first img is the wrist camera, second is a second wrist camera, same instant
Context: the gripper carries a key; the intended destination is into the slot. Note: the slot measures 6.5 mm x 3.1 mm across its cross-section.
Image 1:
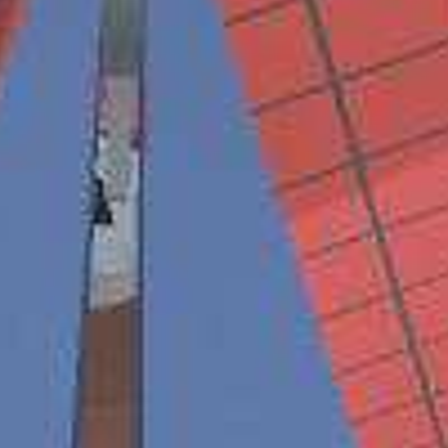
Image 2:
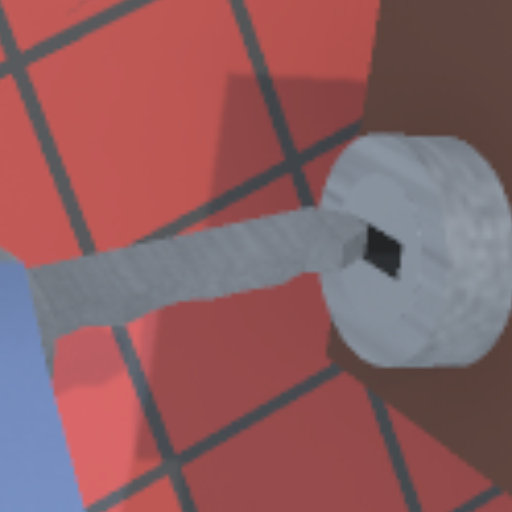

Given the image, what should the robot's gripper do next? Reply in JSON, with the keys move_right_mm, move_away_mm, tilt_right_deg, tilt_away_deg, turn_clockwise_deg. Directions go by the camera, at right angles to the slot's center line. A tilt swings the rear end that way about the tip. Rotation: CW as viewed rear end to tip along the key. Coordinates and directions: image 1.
{"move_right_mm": -2.0, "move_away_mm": 0.2, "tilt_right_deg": 11, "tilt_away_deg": 6, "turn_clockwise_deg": -16}
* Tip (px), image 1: [116, 195]
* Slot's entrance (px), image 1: [95, 201]
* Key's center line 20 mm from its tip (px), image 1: [120, 84]
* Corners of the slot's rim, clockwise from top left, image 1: [76, 177], [101, 176], [114, 225], [89, 226]
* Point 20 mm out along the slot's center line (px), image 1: [138, 88]
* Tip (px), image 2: [360, 234]
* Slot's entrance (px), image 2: [378, 248]
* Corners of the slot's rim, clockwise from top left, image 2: [359, 217], [403, 244], [397, 281], [353, 253]
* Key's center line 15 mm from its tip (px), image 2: [192, 272]
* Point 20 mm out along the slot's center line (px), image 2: [158, 245]
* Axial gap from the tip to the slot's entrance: 2.7 mm
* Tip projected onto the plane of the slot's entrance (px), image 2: [389, 234]
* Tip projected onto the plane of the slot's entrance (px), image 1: [110, 209]
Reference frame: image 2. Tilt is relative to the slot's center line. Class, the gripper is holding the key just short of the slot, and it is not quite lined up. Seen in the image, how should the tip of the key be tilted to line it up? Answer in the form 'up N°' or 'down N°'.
down 12°
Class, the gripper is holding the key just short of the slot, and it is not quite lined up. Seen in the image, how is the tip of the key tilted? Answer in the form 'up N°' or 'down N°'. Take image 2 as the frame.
up 12°
